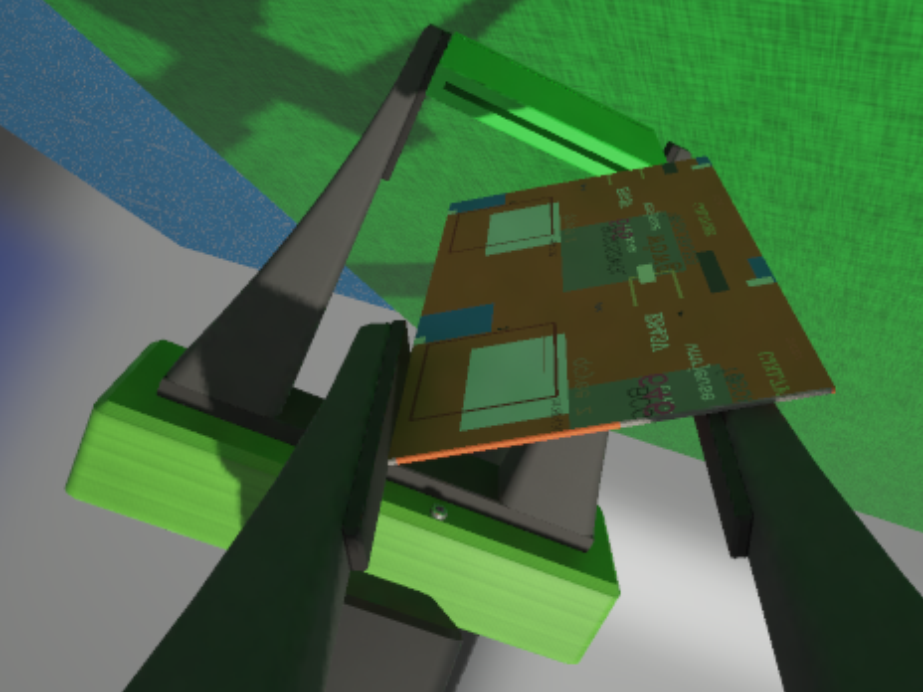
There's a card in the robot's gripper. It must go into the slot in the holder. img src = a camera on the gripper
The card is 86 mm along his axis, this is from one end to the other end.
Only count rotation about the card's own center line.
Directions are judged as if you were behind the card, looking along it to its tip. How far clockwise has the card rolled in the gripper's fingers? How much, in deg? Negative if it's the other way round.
-10

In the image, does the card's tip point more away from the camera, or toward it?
Away

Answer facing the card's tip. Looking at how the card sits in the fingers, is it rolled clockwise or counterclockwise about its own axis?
Clockwise
